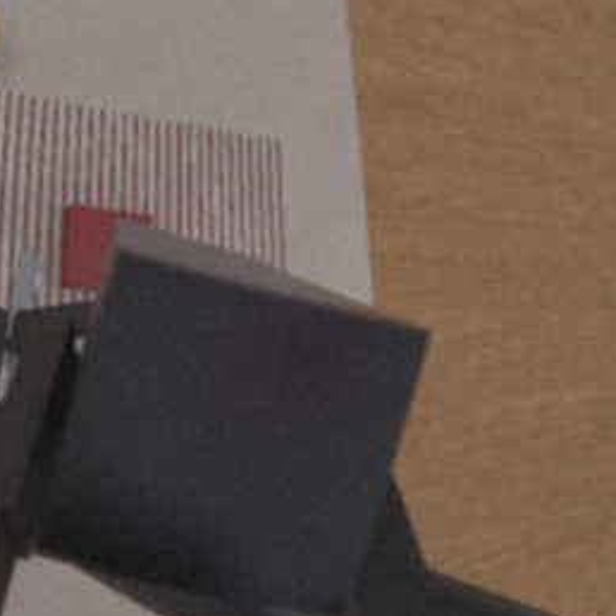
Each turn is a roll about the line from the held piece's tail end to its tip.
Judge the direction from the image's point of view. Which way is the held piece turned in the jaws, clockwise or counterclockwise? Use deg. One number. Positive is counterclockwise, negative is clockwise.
-16
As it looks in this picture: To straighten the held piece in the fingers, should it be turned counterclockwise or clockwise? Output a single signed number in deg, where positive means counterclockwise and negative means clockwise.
+16
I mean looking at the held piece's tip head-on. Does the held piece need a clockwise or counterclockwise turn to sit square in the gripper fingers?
Clockwise
